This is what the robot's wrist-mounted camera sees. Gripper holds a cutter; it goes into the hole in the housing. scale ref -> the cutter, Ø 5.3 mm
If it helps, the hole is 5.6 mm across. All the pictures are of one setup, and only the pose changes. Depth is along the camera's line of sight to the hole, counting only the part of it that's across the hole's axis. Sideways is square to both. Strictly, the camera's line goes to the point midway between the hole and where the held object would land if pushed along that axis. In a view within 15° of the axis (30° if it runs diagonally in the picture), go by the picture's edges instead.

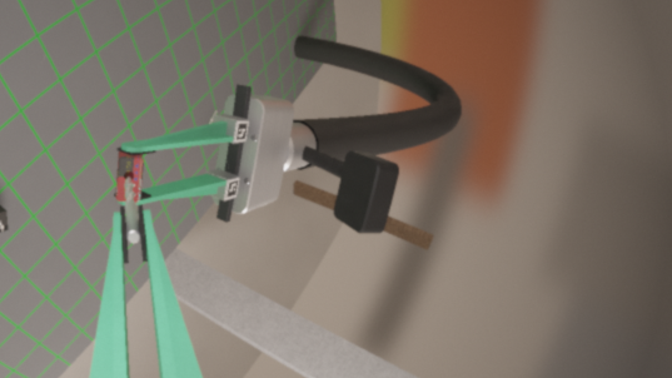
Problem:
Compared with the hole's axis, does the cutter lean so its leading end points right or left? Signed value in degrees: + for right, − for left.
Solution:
0
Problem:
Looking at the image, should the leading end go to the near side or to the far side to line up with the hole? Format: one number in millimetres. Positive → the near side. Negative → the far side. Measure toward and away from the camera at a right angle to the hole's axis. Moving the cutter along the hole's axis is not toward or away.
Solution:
0.0
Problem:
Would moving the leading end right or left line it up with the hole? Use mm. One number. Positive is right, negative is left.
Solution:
0.0
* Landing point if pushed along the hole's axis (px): [129, 175]
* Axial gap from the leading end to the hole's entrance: 9.6 mm

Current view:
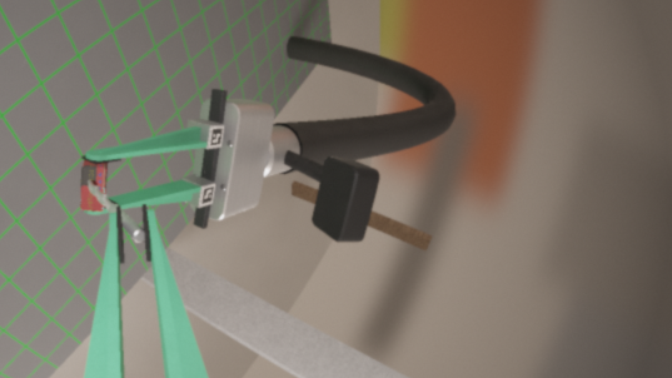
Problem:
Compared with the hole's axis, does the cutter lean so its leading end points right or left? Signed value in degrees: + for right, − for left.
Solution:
-20
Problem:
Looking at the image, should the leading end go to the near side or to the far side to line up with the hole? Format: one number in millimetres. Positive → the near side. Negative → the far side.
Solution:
-3.1
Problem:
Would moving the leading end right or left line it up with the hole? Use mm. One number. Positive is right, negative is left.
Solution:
1.1
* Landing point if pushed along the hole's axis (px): [91, 179]
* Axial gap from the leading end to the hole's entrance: 8.9 mm

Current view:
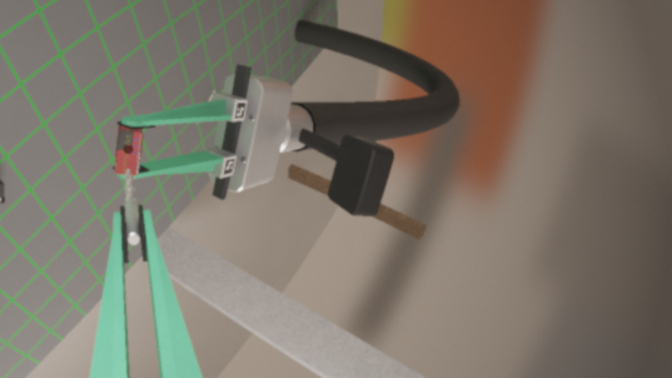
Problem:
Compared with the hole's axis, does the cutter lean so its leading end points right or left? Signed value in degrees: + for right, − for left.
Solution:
0
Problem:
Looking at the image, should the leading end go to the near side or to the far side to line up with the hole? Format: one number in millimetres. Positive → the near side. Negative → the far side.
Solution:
7.6
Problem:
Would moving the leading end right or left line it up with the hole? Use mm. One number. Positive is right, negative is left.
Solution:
0.6
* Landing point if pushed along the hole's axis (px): [128, 162]
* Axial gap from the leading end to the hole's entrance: 17.6 mm

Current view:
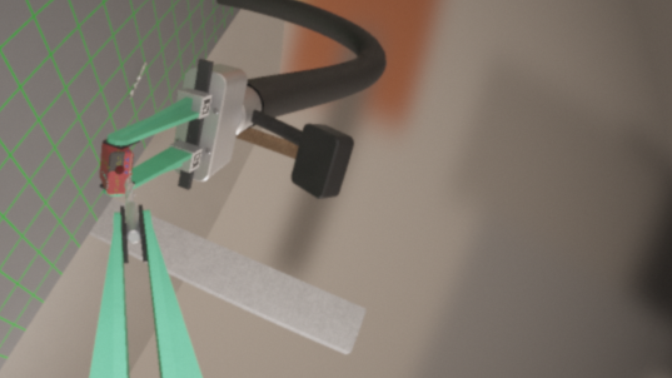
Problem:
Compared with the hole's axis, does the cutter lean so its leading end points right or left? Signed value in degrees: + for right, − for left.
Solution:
8
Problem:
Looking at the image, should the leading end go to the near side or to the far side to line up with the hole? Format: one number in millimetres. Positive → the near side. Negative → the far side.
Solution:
2.0
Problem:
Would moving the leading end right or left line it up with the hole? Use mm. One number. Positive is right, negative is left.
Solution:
-1.3
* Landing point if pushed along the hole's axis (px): [123, 171]
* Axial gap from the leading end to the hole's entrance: 12.3 mm

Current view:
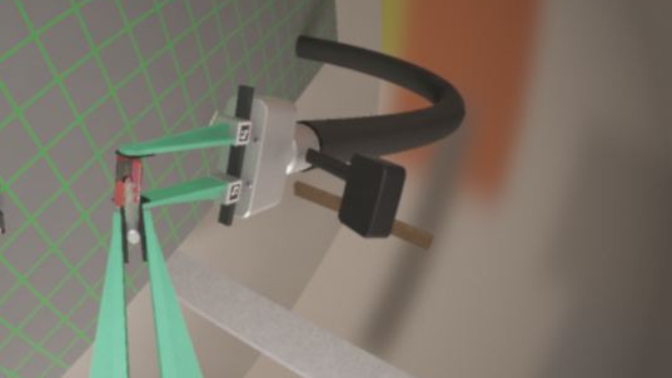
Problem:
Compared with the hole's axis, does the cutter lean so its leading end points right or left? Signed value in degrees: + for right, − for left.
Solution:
0
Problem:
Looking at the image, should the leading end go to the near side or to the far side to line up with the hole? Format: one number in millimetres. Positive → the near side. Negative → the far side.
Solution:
0.6
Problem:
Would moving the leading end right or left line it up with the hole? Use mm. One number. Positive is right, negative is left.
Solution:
-1.0
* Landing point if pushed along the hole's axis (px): [129, 181]
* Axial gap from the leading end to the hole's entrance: 0.7 mm

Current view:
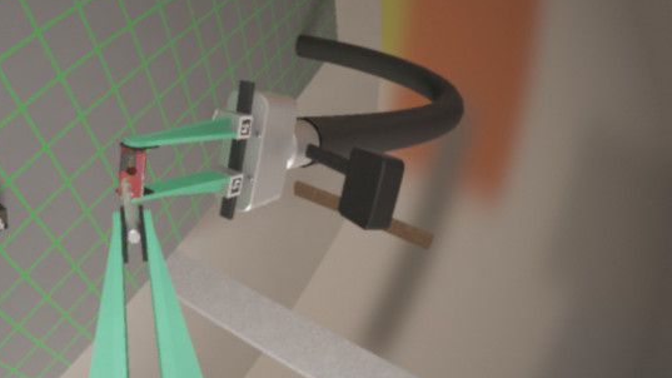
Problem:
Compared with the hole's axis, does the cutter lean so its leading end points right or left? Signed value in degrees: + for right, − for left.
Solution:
-2
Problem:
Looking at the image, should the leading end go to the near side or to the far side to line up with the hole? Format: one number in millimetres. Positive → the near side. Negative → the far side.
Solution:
3.8
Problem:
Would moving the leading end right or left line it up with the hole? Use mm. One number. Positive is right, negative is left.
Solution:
3.5
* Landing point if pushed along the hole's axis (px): [125, 178]
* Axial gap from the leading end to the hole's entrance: 6.2 mm

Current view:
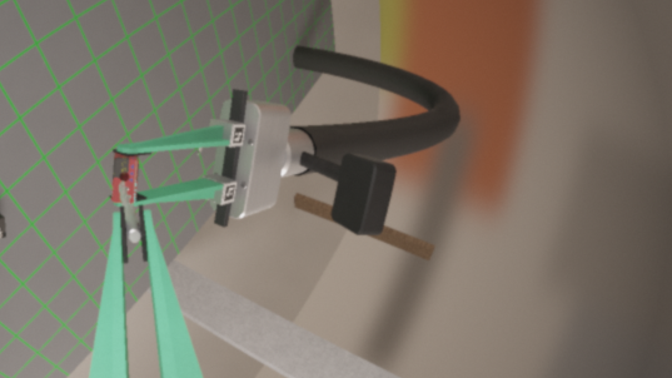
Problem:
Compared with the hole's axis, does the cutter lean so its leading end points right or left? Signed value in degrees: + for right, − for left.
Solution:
-4
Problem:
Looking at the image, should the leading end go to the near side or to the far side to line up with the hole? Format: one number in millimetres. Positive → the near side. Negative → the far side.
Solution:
1.9
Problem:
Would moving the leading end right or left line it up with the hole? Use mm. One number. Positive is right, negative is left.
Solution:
0.9
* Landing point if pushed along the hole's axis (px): [122, 180]
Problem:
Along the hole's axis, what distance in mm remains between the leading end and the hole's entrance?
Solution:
Can't tell exactly at this size: probably 6 to 28 mm. A closer look would settle it.

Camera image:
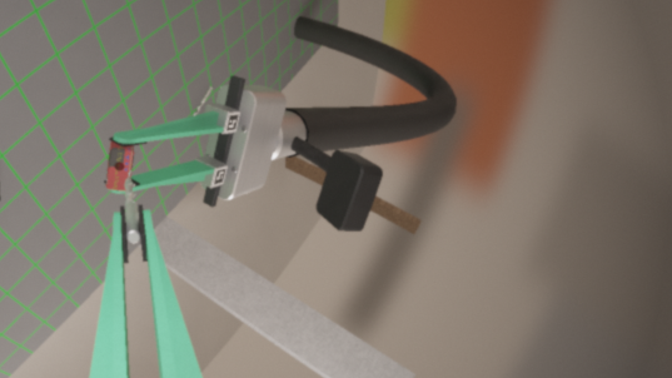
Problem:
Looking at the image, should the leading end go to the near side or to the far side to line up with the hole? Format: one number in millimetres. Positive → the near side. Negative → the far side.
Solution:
0.7
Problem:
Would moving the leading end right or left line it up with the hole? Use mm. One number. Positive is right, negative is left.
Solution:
-5.2
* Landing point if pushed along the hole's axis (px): [128, 167]
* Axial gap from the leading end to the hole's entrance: 20.1 mm
